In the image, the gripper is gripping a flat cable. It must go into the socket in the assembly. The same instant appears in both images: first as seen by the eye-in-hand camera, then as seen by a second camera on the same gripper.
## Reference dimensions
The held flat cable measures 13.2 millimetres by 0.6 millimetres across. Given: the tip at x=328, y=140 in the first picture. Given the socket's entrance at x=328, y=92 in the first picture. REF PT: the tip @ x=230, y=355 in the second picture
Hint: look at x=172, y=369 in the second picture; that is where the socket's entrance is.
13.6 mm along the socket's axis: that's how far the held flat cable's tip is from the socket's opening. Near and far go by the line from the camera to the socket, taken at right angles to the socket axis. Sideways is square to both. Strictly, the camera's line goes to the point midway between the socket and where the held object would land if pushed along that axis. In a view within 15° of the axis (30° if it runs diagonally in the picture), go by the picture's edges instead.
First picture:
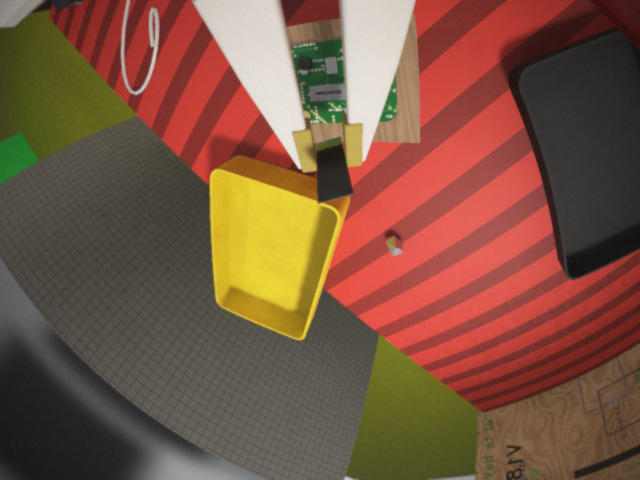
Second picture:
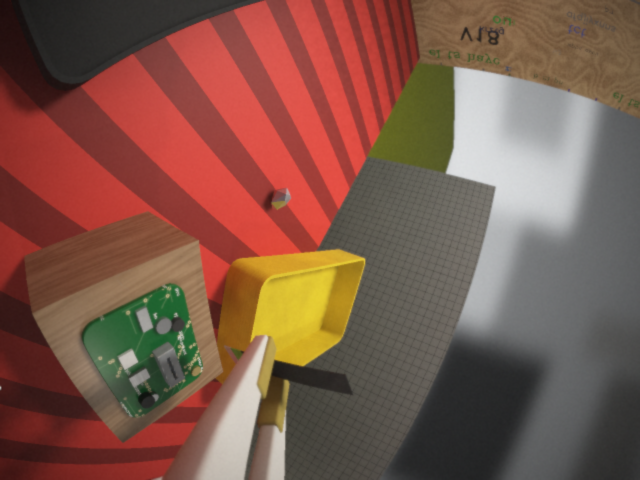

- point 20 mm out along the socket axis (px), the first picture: x=316, y=97
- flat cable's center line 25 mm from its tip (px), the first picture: x=331, y=160
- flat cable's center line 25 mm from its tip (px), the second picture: x=275, y=369
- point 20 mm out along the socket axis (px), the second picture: x=200, y=396
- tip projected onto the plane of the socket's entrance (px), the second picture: x=211, y=340
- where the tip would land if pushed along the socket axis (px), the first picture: x=334, y=134
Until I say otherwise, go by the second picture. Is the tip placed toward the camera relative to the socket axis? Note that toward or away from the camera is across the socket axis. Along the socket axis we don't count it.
no
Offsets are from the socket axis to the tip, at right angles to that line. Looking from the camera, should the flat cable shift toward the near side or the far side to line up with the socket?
Near side
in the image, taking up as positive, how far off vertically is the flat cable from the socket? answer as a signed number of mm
+22.6 mm
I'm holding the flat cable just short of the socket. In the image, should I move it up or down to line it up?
down
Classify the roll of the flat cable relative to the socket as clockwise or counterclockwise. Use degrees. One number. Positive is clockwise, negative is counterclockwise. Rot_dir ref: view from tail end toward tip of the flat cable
-9.9
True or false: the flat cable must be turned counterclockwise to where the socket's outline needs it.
False
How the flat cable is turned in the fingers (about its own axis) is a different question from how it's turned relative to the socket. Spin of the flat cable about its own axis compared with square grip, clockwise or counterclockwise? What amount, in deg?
counterclockwise, 9.9°
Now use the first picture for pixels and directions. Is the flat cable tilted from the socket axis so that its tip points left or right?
left
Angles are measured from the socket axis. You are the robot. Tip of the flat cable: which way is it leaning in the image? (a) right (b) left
b
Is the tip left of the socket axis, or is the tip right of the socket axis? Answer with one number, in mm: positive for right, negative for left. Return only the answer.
4.0
